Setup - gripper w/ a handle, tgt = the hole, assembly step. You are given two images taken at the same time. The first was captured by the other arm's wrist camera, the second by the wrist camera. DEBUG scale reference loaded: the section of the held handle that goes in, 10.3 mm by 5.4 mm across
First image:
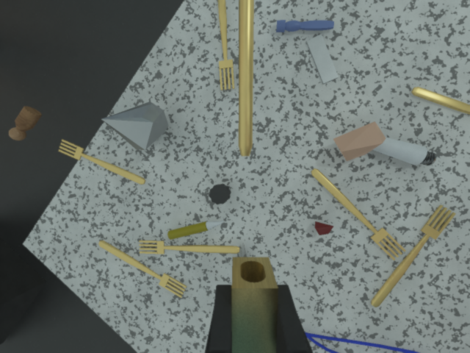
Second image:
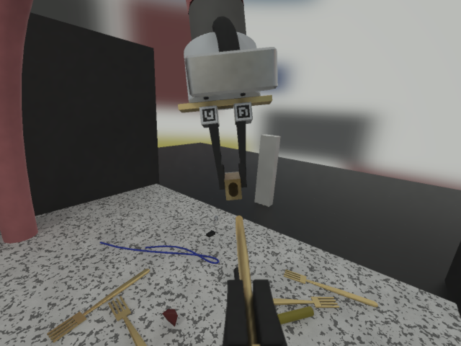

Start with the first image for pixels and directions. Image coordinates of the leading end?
(245, 155)

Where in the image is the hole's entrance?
(252, 270)

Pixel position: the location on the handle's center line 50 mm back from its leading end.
(246, 20)

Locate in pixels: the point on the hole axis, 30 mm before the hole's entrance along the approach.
(253, 191)

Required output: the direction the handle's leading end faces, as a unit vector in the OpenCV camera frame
[0.00, 0.99, 0.15]

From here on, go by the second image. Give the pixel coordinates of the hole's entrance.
(233, 189)

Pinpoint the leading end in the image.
(238, 220)

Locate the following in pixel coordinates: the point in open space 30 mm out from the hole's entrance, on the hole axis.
(233, 198)

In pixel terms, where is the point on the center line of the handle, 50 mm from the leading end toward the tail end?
(242, 255)

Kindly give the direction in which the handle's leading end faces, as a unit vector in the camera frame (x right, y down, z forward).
[0.00, -0.17, 0.99]

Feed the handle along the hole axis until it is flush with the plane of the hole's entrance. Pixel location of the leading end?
(237, 203)

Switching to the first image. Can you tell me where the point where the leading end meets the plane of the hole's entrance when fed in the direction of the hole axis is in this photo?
(244, 252)

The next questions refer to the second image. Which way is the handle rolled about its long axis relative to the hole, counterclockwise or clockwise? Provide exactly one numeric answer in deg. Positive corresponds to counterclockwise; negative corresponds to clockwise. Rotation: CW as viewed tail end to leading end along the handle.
-5

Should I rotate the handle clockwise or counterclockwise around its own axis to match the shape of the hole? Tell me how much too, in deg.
Counterclockwise, 5°

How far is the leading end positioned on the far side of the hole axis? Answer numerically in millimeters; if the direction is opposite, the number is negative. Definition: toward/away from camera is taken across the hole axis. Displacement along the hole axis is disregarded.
14

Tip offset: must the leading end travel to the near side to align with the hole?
Yes

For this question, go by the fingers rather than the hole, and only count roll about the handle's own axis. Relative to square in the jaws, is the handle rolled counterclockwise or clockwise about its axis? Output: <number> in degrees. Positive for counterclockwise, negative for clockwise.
0

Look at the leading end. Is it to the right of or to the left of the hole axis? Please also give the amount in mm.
Right, 2 mm
